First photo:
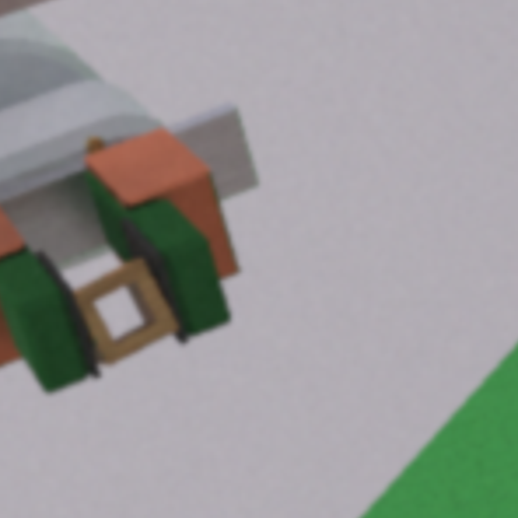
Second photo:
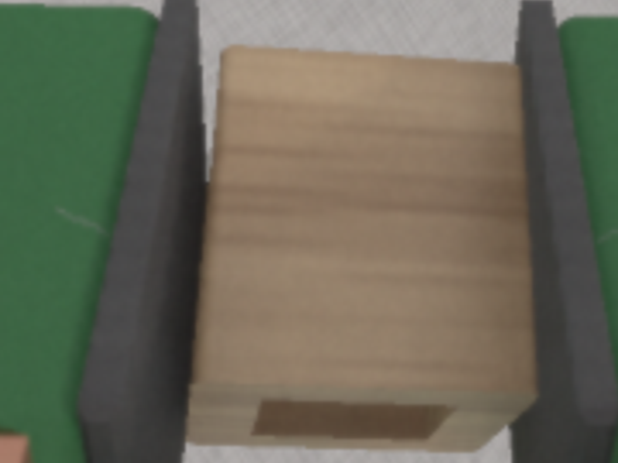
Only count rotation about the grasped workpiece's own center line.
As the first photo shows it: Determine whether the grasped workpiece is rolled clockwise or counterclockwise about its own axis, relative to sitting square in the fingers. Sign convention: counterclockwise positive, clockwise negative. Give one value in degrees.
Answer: +6
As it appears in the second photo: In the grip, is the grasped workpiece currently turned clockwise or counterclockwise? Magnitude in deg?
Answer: 6° clockwise
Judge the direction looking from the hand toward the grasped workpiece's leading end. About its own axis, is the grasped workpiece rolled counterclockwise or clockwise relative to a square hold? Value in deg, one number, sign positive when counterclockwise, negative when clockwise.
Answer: -6
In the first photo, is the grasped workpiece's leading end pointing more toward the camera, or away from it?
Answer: toward
